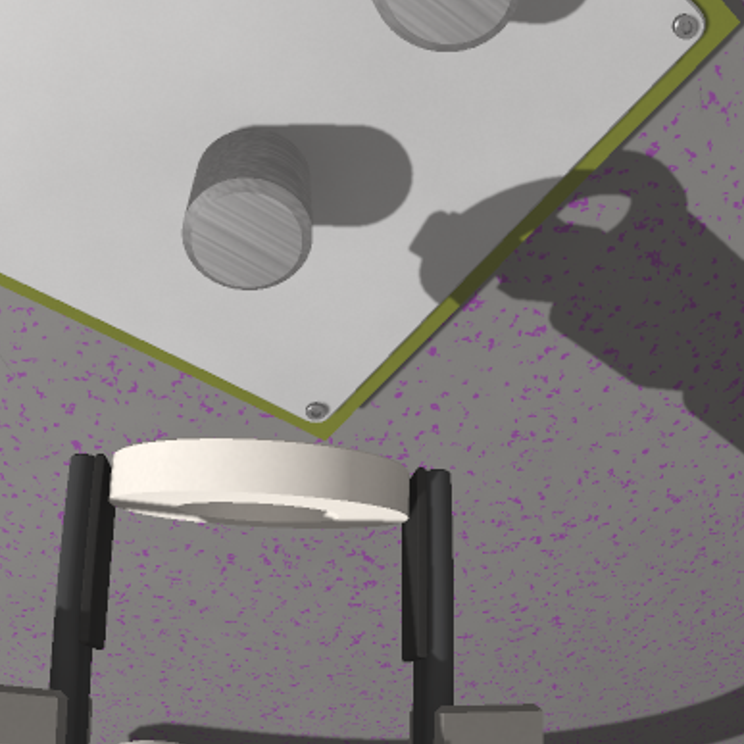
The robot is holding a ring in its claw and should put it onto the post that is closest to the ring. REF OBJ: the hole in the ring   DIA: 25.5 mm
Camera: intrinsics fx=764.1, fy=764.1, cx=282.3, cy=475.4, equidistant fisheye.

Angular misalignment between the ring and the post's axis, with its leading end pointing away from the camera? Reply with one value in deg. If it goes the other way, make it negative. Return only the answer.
-33
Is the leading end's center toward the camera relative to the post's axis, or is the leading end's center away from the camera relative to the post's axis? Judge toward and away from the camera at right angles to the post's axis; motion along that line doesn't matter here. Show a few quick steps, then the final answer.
Leading end at (260, 468), post at (246, 241)
Gap along the axis ≈ 43.6 mm
Pushed straight on, it lands at (268, 307)
Its miss has a component of 64.2 px away from the camera
Scale that way ≈ 4.35 px/mm
Offset = 64.2 / 4.35 = 14.8 mm
Answer: Away
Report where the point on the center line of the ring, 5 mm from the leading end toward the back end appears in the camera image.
(259, 499)
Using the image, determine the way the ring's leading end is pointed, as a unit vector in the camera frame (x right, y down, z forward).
[0.05, -0.99, 0.16]
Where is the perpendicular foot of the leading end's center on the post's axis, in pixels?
(231, 395)
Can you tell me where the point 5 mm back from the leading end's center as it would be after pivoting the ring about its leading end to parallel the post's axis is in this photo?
(259, 492)
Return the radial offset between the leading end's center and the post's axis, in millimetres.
15.6
